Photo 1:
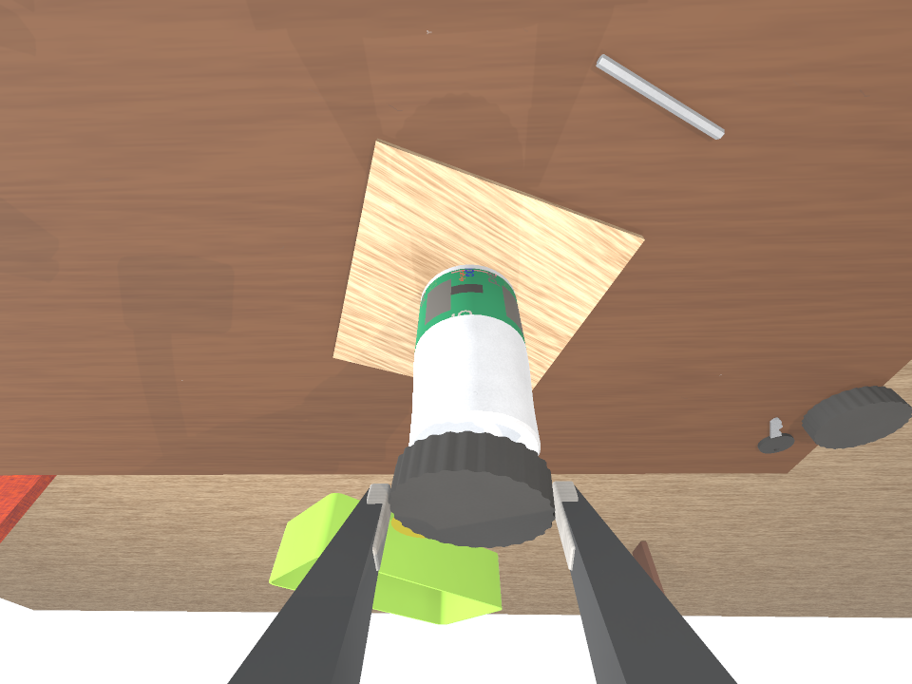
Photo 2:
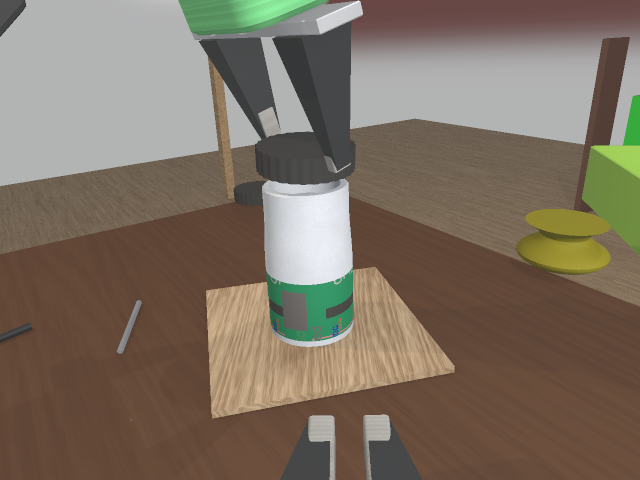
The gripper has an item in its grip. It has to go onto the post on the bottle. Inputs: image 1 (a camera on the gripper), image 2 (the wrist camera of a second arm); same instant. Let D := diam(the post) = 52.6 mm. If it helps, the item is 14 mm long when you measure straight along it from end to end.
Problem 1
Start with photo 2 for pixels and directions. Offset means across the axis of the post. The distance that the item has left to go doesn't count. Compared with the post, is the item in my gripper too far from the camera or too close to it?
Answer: It's too close to the camera.

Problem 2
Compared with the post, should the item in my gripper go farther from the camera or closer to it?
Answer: It should go farther from the camera.

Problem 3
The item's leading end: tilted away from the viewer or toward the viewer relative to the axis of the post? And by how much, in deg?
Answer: Away, 4.3°
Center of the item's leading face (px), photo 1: (472, 477)
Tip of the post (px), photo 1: (474, 454)
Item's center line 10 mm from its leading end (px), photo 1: (470, 502)
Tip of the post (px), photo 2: (305, 183)
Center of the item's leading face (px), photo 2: (305, 167)
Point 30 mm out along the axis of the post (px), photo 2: (302, 133)
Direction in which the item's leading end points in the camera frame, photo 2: [0.00, 0.89, 0.45]
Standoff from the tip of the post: 10 mm
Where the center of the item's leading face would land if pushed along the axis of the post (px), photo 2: (306, 183)
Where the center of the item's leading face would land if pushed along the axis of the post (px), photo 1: (471, 454)

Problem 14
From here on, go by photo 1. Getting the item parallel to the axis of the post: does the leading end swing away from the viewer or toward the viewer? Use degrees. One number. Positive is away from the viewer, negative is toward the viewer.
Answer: -0.9

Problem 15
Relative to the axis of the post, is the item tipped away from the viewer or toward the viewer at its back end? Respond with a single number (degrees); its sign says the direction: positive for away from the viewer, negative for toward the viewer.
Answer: -0.9
